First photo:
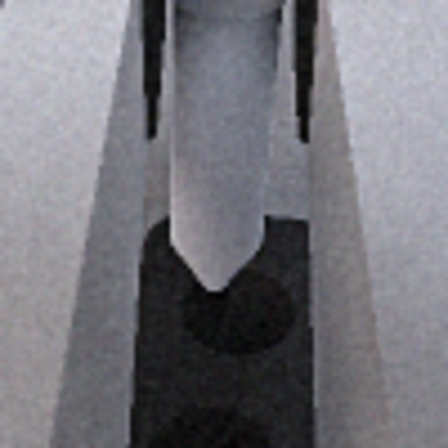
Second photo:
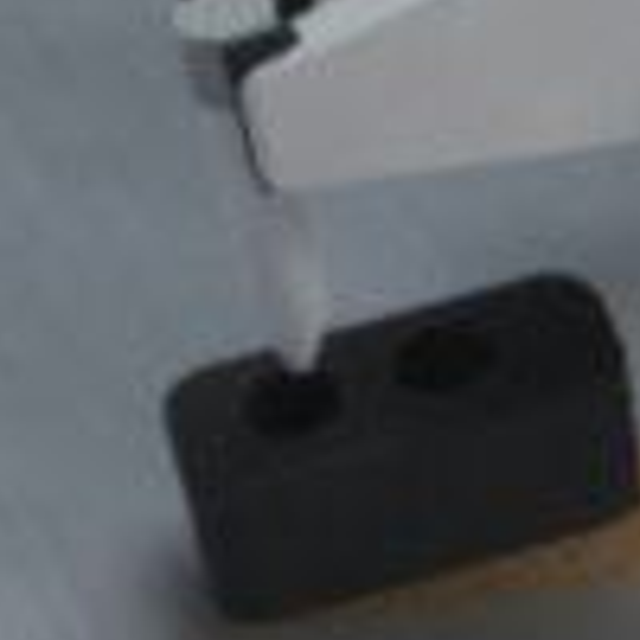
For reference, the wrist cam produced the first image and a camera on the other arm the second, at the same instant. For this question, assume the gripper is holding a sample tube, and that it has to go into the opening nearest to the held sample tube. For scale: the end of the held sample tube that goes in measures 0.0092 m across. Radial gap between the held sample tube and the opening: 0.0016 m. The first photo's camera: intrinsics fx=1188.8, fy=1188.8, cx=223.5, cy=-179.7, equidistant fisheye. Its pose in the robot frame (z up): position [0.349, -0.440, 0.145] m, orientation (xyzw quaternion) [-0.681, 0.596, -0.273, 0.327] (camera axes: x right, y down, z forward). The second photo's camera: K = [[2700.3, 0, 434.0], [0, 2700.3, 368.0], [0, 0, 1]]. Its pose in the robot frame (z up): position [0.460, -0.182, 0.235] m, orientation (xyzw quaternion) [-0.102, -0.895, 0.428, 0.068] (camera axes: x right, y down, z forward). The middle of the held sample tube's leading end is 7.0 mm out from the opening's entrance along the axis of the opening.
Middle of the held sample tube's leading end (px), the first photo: (214, 282)
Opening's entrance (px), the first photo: (237, 308)
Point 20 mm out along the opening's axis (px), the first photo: (240, 185)
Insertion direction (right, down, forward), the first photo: [-0.01, 0.88, 0.48]
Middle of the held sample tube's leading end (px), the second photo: (301, 365)
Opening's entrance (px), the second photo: (290, 401)
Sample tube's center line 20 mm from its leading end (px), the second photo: (272, 231)
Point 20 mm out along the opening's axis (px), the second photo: (259, 275)
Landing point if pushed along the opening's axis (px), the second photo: (312, 407)
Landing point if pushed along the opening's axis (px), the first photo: (214, 321)

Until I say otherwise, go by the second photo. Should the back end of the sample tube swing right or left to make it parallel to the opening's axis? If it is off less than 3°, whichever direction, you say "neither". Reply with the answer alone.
neither

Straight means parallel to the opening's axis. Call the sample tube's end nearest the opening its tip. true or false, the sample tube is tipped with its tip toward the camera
true

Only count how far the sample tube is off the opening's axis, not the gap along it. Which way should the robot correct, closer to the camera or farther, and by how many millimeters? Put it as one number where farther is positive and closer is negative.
+2.1 mm

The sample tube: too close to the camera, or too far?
Too close
